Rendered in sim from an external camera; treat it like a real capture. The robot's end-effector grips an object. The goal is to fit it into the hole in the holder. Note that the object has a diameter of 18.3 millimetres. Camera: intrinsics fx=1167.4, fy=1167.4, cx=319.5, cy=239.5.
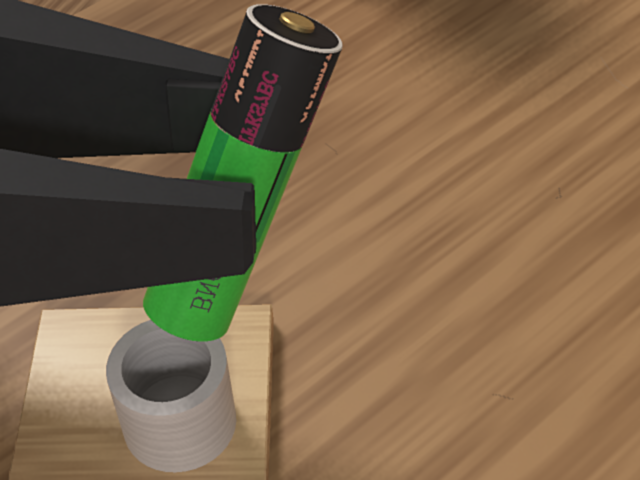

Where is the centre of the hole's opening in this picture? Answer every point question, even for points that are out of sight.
(166, 364)
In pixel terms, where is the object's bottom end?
(185, 314)
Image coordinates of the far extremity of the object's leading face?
(174, 288)
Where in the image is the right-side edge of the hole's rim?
(210, 354)
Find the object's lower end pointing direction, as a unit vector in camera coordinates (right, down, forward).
[-0.35, 0.82, 0.45]
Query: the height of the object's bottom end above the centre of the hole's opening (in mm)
17.8 mm
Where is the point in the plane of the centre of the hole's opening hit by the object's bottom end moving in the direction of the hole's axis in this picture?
(195, 365)
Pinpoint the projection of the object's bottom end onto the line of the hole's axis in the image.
(154, 313)
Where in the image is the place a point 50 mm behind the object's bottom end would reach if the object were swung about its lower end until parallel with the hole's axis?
(149, 136)
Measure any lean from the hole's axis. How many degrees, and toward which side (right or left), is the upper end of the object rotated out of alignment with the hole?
27° to the right
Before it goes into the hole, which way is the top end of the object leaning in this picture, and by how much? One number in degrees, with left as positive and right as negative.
-27°
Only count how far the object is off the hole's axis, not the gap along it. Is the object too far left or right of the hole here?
right
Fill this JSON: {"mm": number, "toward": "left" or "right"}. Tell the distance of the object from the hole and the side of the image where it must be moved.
{"mm": 6.1, "toward": "left"}
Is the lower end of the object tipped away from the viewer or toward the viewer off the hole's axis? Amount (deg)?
toward, 14 degrees
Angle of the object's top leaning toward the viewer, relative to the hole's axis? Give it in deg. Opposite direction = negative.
-14
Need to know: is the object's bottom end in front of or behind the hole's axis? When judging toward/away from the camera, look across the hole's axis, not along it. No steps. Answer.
in front
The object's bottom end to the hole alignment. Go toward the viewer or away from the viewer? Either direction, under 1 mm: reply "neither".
away
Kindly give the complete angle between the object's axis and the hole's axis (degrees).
30 degrees
